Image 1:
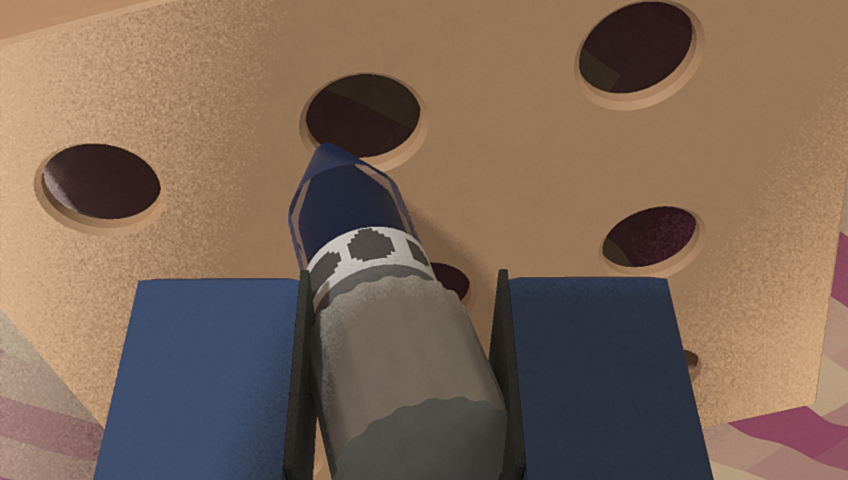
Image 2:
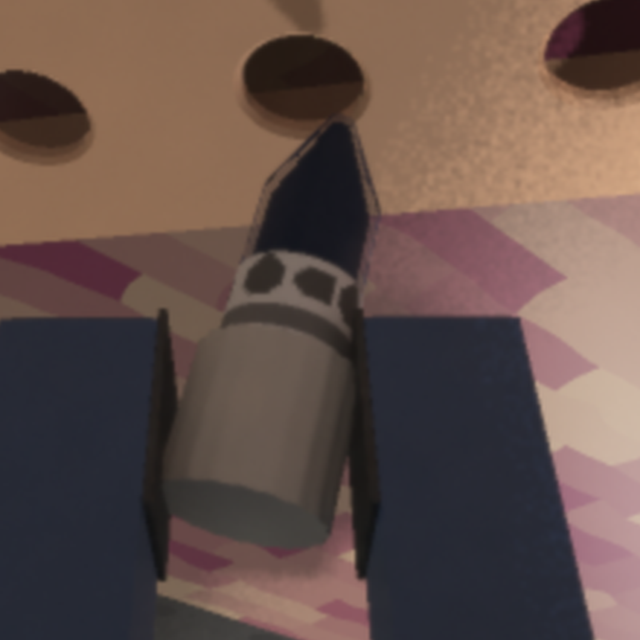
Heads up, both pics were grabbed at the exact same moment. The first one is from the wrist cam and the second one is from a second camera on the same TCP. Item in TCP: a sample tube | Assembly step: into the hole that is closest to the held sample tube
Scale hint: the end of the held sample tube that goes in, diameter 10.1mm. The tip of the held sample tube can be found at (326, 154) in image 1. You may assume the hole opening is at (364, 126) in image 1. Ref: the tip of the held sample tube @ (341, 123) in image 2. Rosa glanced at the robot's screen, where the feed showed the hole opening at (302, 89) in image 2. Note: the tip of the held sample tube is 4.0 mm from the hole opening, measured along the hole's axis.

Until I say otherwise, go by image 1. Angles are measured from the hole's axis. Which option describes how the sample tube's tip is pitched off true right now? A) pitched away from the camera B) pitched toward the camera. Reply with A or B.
A
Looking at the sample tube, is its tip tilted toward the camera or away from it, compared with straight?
away
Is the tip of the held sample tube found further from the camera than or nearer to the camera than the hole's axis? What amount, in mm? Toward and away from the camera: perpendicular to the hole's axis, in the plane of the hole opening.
0 mm
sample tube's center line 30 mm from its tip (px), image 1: (404, 393)
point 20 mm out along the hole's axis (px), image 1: (381, 278)
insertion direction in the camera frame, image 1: [-0.11, -0.71, 0.70]
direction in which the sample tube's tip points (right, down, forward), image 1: [-0.26, -0.62, 0.74]
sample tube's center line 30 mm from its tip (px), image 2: (261, 434)
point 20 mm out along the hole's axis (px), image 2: (284, 262)
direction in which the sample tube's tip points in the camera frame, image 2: [0.23, -0.83, 0.52]
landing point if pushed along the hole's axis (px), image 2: (343, 93)
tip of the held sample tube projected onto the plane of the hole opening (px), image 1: (325, 127)
